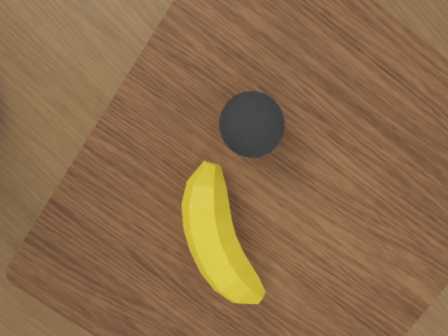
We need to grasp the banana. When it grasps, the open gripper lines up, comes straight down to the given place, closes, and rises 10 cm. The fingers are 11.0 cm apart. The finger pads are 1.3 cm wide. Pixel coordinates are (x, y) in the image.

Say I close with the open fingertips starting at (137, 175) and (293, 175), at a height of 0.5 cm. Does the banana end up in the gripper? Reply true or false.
true
